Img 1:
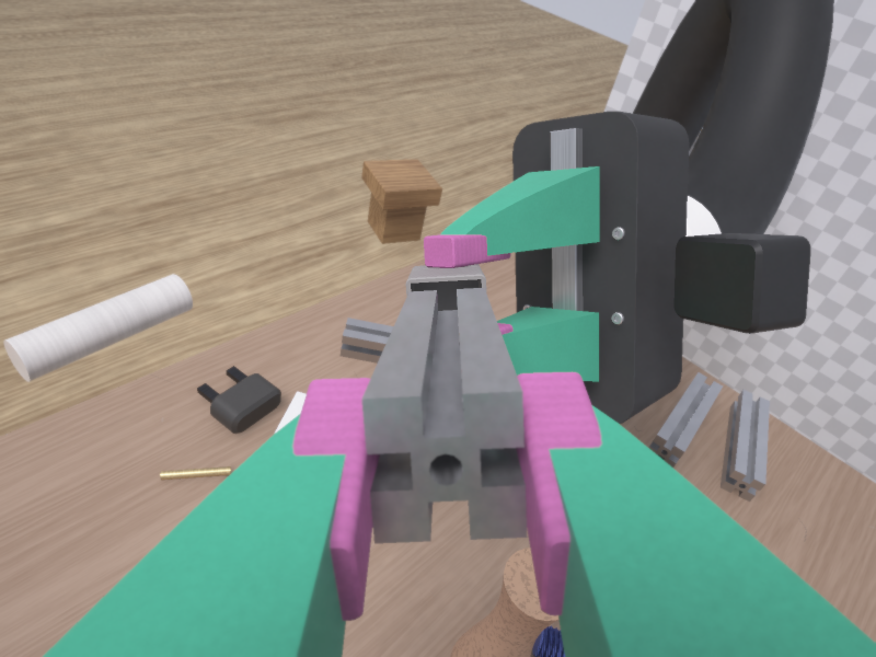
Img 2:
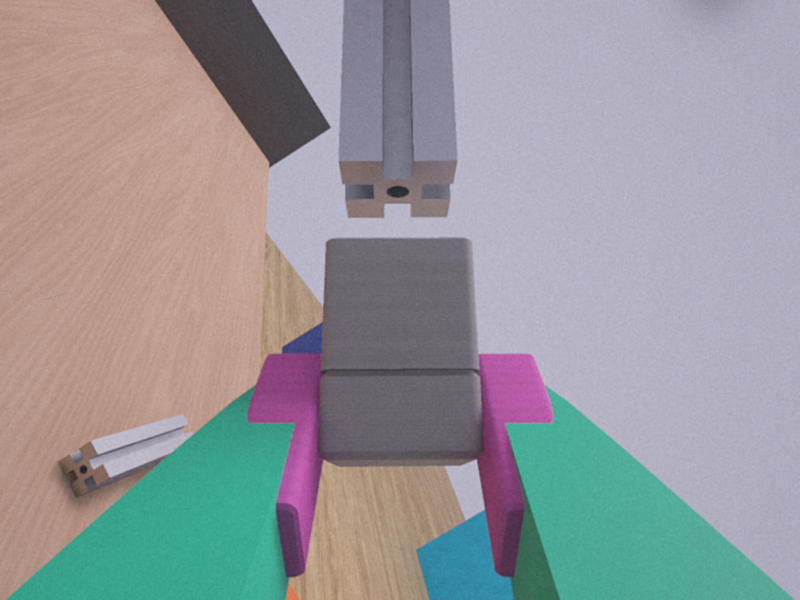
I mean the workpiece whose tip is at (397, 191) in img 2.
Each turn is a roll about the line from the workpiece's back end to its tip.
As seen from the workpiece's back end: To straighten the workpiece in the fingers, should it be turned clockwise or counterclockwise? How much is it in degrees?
clockwise, 2 degrees
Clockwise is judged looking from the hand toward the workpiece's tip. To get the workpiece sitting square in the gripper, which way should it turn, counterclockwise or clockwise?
clockwise
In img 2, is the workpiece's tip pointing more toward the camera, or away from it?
toward
